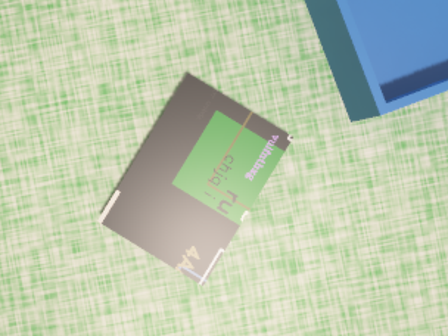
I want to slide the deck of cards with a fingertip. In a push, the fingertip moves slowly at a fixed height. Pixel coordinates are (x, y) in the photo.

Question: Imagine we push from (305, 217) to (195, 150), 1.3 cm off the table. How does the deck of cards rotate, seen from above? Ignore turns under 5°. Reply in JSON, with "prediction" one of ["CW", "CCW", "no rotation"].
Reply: {"prediction": "CCW"}
